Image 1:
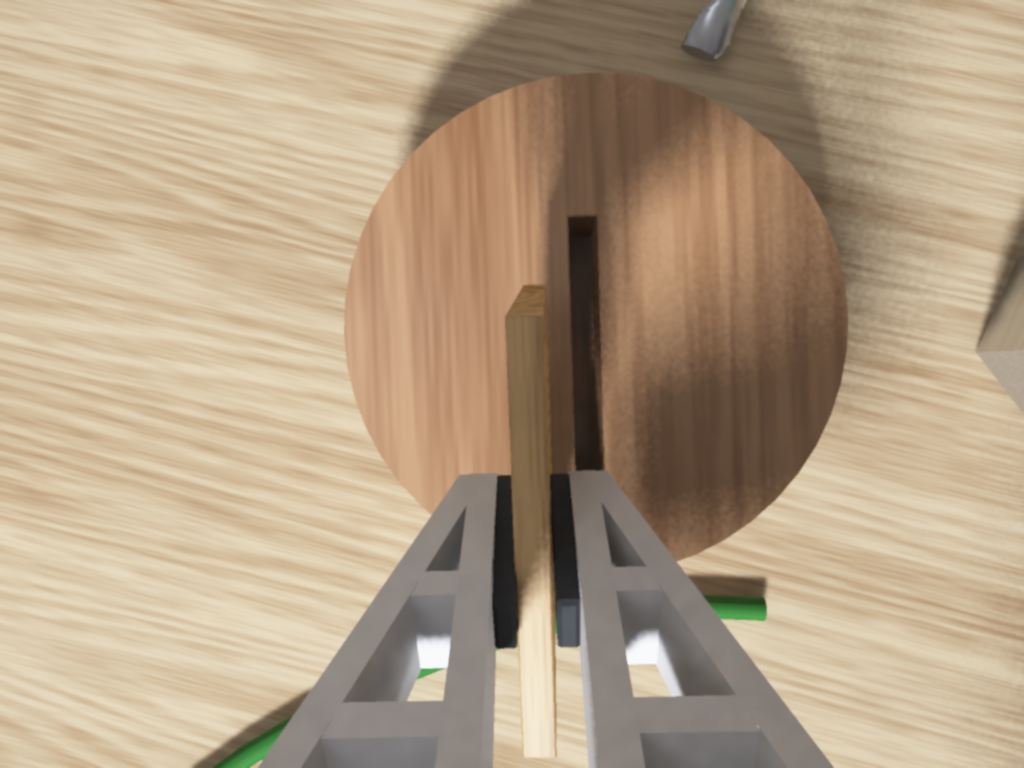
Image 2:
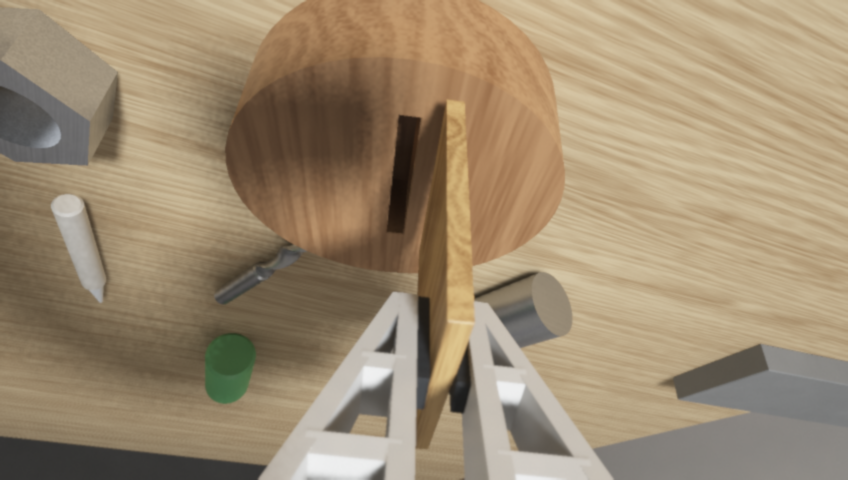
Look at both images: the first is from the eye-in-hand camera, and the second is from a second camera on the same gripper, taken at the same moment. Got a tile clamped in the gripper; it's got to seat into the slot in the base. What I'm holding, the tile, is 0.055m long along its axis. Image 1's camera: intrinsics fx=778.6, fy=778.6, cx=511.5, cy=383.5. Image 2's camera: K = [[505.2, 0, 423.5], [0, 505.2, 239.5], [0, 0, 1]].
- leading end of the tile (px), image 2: (438, 186)
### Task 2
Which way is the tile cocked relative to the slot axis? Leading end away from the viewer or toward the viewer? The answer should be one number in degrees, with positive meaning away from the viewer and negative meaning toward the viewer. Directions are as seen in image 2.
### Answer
10
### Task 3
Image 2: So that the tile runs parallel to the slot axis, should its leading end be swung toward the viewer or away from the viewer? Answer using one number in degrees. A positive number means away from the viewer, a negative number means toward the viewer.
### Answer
-10
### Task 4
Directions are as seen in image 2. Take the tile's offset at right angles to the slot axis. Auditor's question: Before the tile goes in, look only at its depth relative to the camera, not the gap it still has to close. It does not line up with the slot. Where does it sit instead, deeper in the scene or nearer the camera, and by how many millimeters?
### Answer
Nearer the camera, 12.2 mm
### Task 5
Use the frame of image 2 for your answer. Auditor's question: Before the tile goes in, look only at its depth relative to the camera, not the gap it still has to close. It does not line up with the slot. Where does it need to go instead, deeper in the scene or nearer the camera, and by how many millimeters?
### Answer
Deeper in the scene, 12.2 mm
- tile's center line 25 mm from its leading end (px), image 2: (437, 265)
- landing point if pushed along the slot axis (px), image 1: (540, 422)
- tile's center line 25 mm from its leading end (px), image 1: (537, 467)
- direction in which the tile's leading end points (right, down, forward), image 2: [0.03, -0.74, 0.67]
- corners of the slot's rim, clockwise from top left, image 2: (398, 115), (421, 118), (403, 234), (386, 232)
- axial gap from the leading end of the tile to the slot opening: 9.5 mm
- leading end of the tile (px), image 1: (539, 426)
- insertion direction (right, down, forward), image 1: [0.05, -0.01, 1.00]
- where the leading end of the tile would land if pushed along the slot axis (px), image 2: (439, 157)
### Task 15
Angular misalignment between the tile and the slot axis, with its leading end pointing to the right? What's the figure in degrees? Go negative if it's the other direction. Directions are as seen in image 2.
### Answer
-1
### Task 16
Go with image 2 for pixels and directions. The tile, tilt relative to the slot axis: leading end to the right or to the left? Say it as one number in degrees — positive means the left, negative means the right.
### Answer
1
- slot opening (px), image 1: (586, 353)
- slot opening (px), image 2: (401, 184)
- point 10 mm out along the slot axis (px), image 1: (589, 351)
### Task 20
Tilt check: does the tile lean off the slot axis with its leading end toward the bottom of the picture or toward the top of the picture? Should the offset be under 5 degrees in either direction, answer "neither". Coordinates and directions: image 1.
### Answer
up
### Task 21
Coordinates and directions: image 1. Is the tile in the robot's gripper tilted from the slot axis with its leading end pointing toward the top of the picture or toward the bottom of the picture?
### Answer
up
